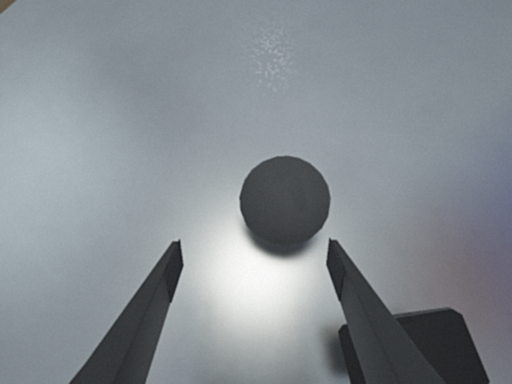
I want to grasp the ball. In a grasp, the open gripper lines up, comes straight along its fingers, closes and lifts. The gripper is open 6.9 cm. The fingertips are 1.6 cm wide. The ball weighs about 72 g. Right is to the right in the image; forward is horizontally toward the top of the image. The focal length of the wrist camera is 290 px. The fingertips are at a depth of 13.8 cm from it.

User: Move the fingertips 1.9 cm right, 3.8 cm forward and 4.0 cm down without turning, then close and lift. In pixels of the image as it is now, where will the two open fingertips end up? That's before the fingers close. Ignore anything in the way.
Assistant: (230, 208) and (335, 207)

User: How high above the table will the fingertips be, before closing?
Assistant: 3.6 cm

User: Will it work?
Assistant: Yes.

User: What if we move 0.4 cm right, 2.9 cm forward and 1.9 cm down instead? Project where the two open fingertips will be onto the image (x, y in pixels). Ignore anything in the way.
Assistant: (201, 209) and (321, 208)

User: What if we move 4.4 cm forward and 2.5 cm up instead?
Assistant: (180, 145) and (329, 144)

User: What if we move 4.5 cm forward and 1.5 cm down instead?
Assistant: (196, 181) and (313, 180)

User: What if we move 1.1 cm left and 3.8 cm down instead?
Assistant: (178, 267) and (294, 266)

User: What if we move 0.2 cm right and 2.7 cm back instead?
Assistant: (180, 313) and (337, 311)

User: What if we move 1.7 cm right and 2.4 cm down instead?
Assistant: (222, 262) and (347, 261)
